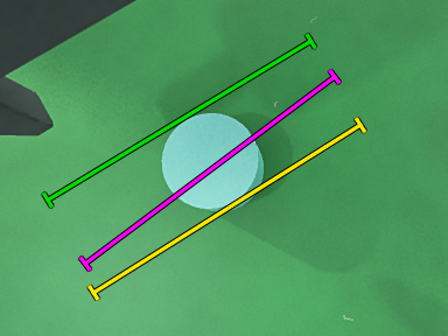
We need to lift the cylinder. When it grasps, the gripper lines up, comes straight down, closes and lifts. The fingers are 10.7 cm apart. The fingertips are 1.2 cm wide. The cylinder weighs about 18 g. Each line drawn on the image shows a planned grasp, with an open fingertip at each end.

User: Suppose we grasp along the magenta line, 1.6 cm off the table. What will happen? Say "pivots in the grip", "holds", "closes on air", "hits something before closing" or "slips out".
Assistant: holds
